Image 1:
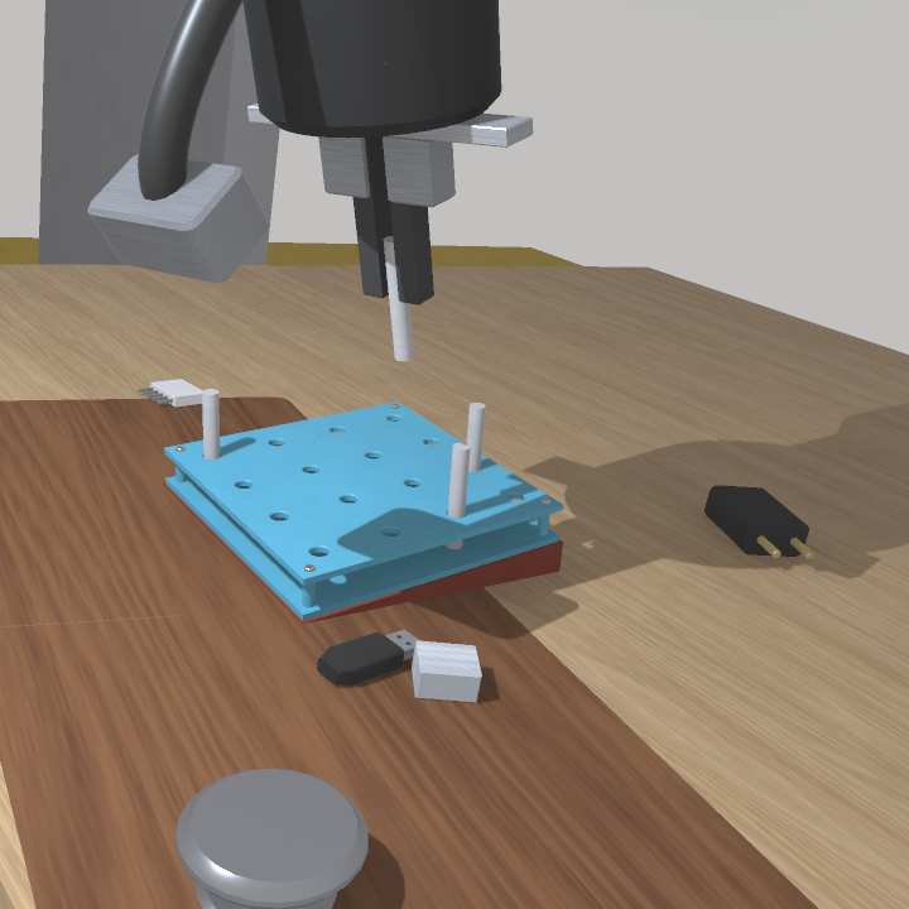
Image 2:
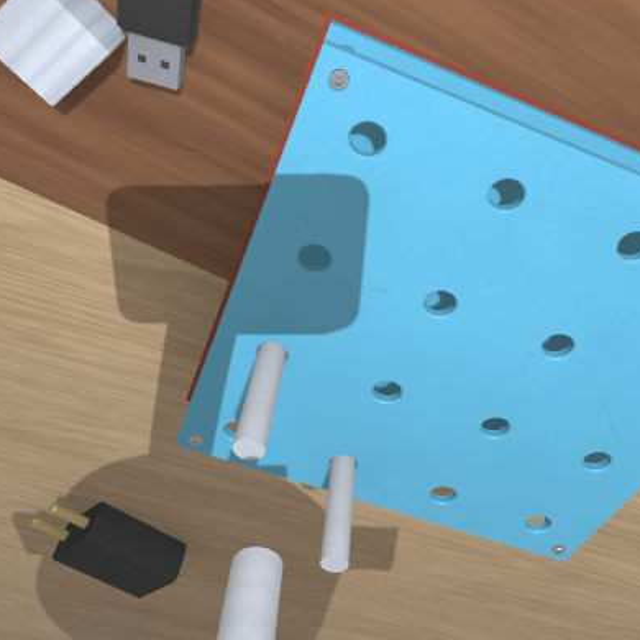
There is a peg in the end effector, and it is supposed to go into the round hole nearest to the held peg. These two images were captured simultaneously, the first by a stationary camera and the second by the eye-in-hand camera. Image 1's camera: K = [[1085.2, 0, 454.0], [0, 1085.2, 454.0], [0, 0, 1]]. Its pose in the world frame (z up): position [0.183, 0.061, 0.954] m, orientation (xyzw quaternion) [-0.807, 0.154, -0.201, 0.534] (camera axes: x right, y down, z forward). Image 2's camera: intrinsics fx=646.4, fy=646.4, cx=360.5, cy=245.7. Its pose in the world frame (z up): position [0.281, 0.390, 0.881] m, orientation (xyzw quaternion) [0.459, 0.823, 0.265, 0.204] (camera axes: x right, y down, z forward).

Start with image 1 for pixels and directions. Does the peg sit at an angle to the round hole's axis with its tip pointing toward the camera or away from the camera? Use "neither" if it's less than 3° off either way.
away
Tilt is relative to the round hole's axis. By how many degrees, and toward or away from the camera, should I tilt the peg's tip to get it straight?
5 degrees, toward the camera.
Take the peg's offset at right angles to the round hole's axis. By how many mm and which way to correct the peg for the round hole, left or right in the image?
1.8 mm left
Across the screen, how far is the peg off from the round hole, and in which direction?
1.8 mm to the right
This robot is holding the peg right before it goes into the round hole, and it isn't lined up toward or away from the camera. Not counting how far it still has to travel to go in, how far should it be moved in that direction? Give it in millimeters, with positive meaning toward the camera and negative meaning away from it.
+2.6 mm
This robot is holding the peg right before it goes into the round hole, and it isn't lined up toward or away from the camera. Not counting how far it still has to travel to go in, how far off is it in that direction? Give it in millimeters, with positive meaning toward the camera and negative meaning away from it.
-2.6 mm
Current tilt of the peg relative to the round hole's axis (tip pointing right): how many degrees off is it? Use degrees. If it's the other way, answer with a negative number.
8
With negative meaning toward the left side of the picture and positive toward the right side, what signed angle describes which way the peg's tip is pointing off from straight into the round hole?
+8°
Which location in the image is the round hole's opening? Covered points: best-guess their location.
(390, 531)
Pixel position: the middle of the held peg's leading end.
(404, 357)
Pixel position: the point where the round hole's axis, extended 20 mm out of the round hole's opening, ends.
(393, 488)
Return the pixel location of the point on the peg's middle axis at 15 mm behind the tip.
(401, 321)
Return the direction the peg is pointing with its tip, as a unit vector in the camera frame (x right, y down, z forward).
[0.06, 0.87, 0.49]
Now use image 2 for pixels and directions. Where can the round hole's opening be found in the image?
(314, 259)
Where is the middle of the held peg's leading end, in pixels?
(257, 565)
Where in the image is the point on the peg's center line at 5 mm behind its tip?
(252, 596)
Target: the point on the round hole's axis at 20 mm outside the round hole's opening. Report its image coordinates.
(304, 310)
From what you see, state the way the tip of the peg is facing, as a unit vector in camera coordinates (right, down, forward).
[-0.01, -0.41, 0.91]
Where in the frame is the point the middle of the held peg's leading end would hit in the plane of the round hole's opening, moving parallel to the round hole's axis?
(314, 270)
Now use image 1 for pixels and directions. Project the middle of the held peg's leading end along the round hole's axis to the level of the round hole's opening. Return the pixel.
(395, 528)
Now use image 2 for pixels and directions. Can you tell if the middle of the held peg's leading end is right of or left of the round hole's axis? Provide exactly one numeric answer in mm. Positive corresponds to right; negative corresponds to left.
0.6
